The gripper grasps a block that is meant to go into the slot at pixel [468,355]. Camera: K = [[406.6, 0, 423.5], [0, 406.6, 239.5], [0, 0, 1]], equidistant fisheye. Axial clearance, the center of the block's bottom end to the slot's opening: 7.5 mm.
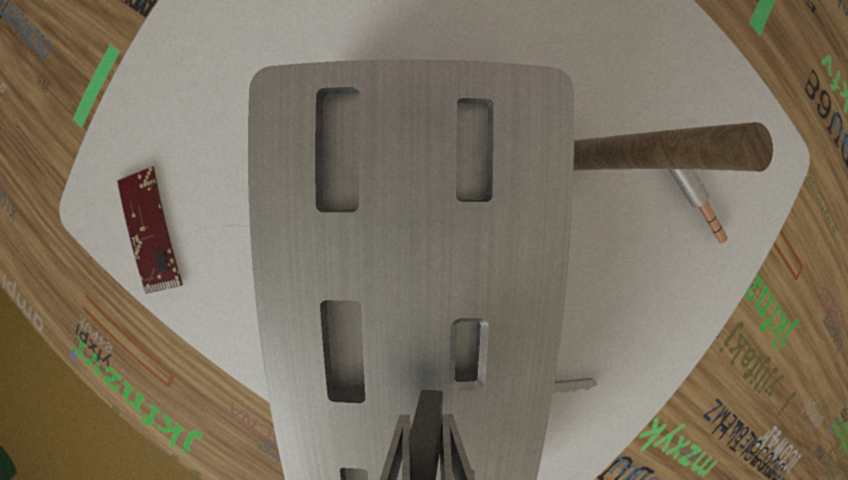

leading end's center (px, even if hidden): (431, 416)
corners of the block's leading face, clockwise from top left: (423, 390), (440, 391), (439, 440), (423, 439)
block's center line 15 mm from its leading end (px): (424, 451)
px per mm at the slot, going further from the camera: 3.3
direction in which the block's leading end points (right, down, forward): [0.12, -0.17, 0.98]
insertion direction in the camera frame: [-0.02, -0.17, 0.99]
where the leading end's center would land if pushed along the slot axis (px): (430, 401)
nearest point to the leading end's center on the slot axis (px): (471, 368)

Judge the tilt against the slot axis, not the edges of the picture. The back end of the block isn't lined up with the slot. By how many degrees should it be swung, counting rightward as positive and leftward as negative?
+8°

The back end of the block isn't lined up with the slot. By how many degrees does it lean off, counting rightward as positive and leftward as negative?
-8°

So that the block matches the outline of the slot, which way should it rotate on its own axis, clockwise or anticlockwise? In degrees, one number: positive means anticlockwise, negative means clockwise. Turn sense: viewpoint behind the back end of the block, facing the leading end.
0

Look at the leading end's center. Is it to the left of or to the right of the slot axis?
left

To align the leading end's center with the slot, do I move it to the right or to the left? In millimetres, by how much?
right, 12 mm

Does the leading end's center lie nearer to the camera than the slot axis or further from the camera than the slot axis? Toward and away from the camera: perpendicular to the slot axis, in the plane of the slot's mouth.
further

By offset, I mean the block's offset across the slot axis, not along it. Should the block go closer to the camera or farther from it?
Closer
